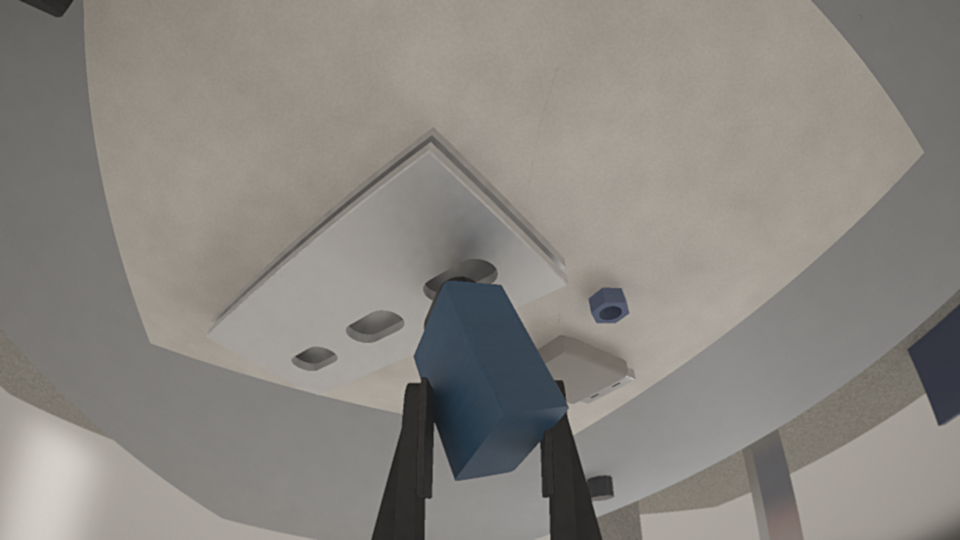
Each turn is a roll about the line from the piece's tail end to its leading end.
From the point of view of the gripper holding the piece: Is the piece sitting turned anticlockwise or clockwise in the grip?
Clockwise

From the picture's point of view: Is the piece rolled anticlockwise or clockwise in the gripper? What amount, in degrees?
Clockwise, 26°
